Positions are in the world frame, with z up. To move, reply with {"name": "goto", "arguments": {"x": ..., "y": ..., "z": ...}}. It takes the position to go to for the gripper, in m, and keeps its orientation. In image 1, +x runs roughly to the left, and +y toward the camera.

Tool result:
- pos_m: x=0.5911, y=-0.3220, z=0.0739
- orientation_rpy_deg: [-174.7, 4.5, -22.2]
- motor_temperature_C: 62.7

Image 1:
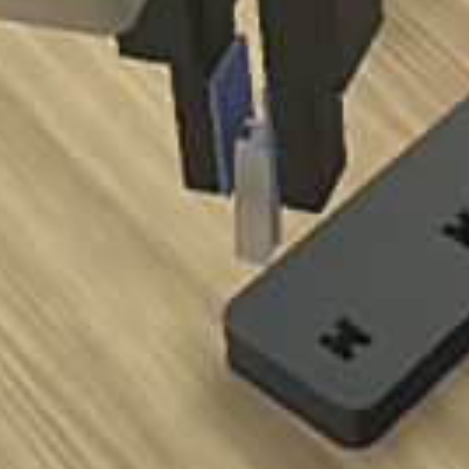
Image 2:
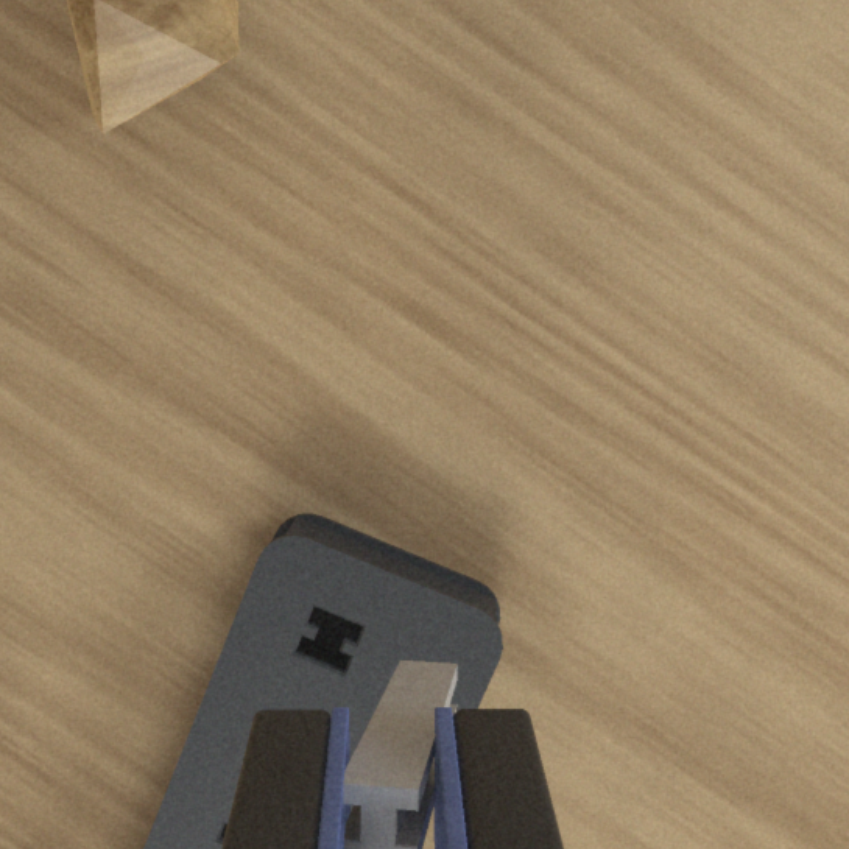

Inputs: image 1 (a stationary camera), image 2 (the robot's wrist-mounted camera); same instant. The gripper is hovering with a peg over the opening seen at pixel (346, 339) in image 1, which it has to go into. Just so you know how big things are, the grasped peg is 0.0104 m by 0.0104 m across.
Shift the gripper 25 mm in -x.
{"name": "goto", "arguments": {"x": 0.5661, "y": -0.3220, "z": 0.0739}}
